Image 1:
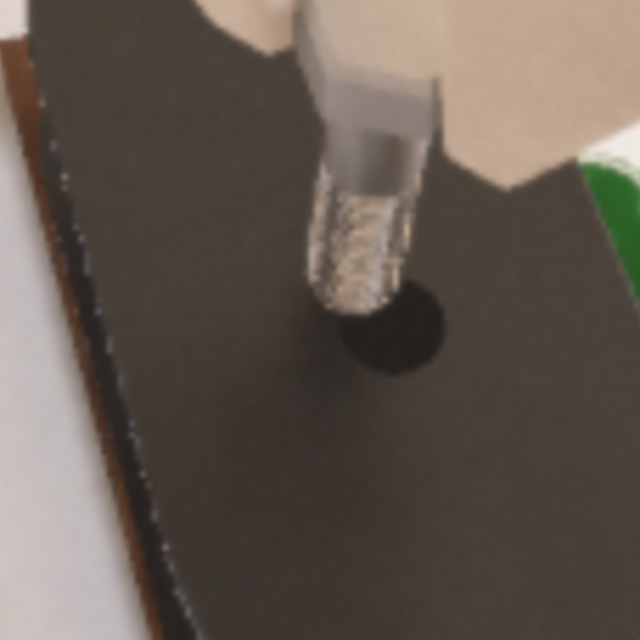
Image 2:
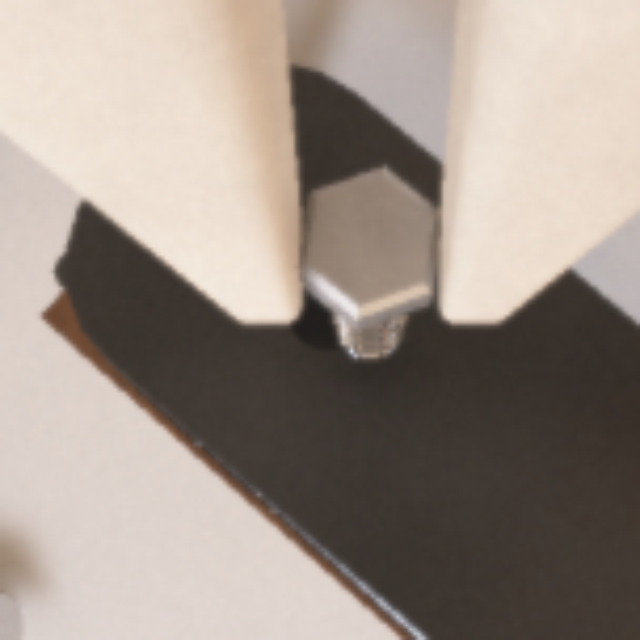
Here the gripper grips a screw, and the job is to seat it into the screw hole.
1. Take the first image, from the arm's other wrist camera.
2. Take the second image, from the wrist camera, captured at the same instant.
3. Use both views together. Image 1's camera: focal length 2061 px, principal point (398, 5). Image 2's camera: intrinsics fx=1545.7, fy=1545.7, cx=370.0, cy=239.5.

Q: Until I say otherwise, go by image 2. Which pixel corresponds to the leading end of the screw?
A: (370, 325)
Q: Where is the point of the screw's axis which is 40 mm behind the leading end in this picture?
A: (370, 242)
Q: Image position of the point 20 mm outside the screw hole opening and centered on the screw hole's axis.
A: (321, 274)
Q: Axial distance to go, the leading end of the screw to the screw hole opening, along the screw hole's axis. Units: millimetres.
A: 1 mm
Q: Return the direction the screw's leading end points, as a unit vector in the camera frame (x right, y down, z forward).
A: [0.00, 0.24, 0.97]
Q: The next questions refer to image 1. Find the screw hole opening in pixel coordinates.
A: (392, 324)
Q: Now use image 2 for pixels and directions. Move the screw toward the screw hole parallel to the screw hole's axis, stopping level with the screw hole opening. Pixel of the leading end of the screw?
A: (370, 327)
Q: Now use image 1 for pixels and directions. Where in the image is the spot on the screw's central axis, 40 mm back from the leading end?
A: (397, 12)
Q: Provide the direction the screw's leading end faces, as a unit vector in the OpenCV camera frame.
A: [-0.09, 0.55, 0.83]
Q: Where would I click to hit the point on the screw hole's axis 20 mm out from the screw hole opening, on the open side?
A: (416, 213)
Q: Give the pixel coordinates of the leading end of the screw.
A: (352, 273)
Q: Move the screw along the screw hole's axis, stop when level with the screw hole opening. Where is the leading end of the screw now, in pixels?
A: (351, 278)
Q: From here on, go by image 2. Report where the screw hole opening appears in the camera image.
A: (327, 312)
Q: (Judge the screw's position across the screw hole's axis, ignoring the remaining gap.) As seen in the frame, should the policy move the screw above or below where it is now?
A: Above
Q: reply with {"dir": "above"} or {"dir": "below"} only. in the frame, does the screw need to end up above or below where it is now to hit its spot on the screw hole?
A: {"dir": "above"}
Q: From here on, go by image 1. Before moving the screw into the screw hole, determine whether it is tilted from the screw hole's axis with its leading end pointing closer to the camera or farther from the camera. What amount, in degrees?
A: 0.0°
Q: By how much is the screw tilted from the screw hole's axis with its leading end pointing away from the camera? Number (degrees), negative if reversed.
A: 0.0
